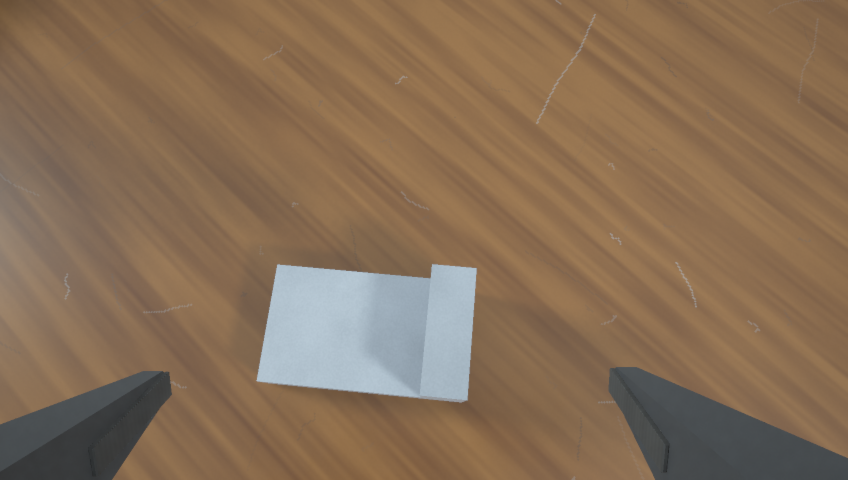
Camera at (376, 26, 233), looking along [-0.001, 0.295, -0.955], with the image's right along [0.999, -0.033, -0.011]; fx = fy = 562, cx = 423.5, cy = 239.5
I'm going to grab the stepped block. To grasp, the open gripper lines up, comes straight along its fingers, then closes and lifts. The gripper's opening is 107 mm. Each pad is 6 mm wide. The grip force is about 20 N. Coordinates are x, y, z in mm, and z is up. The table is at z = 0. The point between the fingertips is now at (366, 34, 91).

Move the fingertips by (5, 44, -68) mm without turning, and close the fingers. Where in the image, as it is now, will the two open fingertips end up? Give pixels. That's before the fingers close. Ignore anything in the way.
(273, 273) and (552, 270)

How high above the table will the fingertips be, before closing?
23 mm

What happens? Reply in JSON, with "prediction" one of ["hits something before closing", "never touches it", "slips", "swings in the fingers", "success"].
{"prediction": "success"}
